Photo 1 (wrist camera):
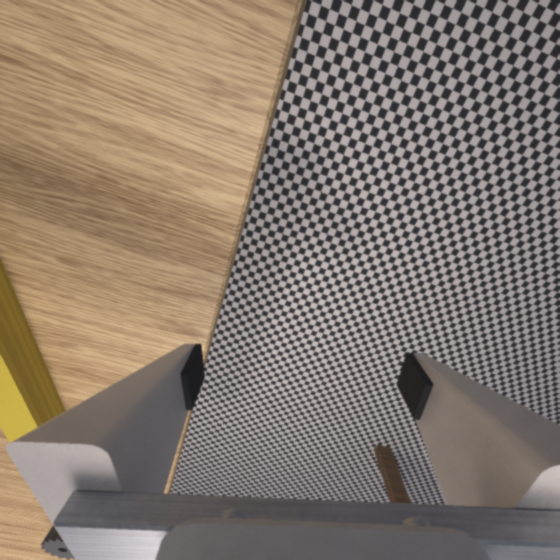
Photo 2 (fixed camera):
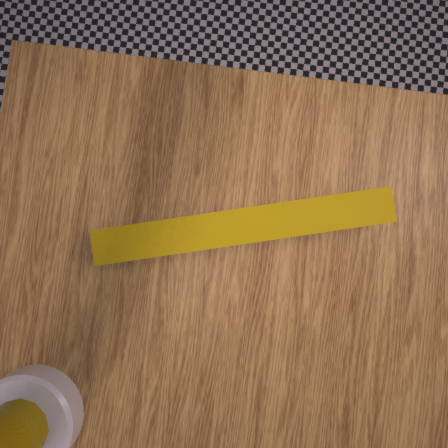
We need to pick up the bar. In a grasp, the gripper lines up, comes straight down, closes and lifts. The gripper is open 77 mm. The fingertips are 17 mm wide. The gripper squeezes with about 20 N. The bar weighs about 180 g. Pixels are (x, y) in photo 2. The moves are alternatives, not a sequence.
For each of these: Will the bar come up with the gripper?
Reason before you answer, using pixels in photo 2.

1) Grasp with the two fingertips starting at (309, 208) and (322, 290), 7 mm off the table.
Way in: a finger hits the bar at (306, 205).
Answer: No.

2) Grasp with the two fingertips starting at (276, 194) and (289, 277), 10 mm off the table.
Way in: clear.
The fingers overlap it by 14 mm from their tips.
Width at the pads: 32 mm
Once gripped, the pads press on it about 5° from head-on.
Weight: about 180 g
Center of mass: (242, 226), 35 mm horizontally from the middle of where it's gripped
The pads can hold that.
Answer: Yes.

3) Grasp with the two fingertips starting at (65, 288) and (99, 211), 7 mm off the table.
Way in: clear.
The fingers overlap it by 16 mm from their tips.
They only catch its edge, so the first finger pushes it aside.
Answer: No.

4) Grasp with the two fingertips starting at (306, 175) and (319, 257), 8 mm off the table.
Way in: clear.
The fingers overlap it by 16 mm from their tips.
Width at the pads: 30 mm
Once gripped, the pads press on it head-on.
Weight: about 180 g
Center of mass: (242, 226), 66 mm horizontally from the middle of where it's gripped
The pads can hold that.
Answer: Yes.

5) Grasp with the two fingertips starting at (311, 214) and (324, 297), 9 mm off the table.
Way in: a finger hits the bar at (307, 212).
Answer: No.
